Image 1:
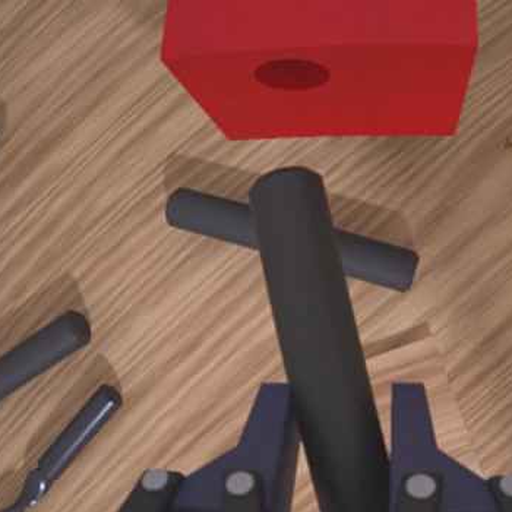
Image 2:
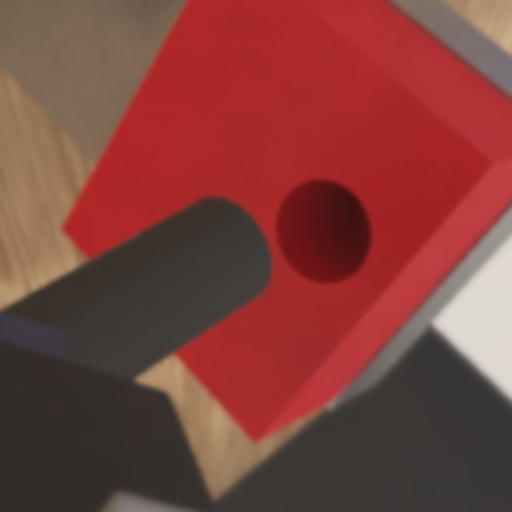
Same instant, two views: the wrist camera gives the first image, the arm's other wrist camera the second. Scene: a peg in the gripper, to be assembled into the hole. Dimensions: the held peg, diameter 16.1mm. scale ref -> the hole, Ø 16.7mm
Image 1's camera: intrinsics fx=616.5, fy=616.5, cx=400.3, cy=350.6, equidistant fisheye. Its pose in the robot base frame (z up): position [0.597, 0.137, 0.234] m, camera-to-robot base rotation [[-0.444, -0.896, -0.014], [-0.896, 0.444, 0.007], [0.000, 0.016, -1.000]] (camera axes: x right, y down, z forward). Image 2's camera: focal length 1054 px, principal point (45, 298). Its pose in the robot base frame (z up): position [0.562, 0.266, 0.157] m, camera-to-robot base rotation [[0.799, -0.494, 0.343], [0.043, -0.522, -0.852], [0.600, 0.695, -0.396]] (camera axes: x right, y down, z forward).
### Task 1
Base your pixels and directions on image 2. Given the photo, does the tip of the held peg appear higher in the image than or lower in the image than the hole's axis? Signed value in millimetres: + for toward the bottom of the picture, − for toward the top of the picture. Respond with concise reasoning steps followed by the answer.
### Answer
Tip at (234, 244), hole at (322, 232)
Gap along the axis ≈ 22.9 mm
Pushed straight in, it lands at (318, 218)
Its miss has a component of 13.8 px toward the top of the picture
Scale that way ≈ 6.38 px/mm
Offset = 13.8 / 6.38 = 2.2 mm
Answer: -2.2

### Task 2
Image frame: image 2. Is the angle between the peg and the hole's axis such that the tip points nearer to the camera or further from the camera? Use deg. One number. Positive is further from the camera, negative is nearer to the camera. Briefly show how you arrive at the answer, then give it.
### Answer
Tip at (234, 244)
30 mm back along its center line: (84, 335)
If it were straight, that would be at (93, 287)
The difference has a component of 28.3 px further from the camera
At about 5.74 px/mm, that's 28.3 / 5.74 = 4.9 mm
Its rear end leans asin(4.9 / 30) = 9° that way, so its tip points nearer to the camera
Answer: -9

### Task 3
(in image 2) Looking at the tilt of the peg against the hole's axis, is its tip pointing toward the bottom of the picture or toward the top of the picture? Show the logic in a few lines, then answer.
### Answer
Tip at (234, 244)
30 mm back along its center line: (84, 335)
If it were straight, that would be at (93, 287)
The difference has a component of 43.6 px toward the bottom of the picture
At about 8.05 px/mm, that's 43.6 / 8.05 = 5.4 mm
Its rear end leans asin(5.4 / 30) = 10° that way, so its tip points toward the top of the picture
Answer: up
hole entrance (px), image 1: (292, 75)
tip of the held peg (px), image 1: (283, 178)
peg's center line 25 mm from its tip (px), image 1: (308, 291)
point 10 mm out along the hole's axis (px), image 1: (290, 117)
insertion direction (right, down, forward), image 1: [0.00, -1.00, -0.02]
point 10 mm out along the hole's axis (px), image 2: (287, 243)
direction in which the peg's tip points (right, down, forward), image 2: [0.73, -0.41, 0.55]
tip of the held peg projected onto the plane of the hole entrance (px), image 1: (287, 79)

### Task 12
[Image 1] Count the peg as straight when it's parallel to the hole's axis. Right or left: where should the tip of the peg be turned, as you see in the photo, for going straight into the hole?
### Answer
right
